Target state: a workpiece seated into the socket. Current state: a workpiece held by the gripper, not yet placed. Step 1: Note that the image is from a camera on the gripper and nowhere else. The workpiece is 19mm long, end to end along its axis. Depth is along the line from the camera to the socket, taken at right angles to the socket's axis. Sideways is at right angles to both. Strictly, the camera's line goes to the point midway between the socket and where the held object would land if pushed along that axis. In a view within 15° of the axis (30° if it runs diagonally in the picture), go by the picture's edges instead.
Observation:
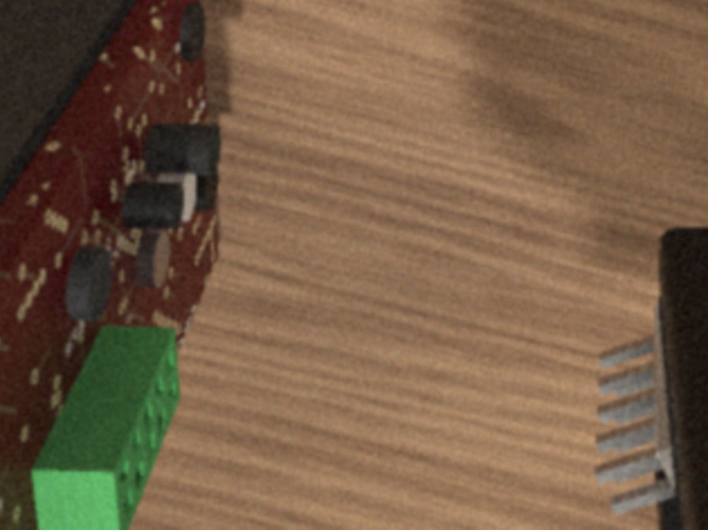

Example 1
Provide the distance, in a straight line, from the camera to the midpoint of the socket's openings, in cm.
16.1 cm
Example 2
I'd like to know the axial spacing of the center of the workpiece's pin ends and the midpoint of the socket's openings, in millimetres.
42.8 mm
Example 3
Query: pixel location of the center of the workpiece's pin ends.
(607, 429)
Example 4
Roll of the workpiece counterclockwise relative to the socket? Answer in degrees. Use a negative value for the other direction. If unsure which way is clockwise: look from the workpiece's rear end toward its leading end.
0
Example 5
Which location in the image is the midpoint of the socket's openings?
(149, 431)
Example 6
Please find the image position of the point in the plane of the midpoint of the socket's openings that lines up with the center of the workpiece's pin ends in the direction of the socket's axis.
(136, 419)
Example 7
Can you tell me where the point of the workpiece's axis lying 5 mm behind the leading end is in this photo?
(658, 413)
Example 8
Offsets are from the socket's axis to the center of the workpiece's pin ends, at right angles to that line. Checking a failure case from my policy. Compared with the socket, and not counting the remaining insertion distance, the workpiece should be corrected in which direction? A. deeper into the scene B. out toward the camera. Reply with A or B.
A
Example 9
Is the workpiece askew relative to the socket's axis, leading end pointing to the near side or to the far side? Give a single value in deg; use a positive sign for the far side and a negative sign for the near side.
17
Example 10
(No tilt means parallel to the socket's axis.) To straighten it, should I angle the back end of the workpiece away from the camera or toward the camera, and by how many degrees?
Away from the camera, 17 degrees
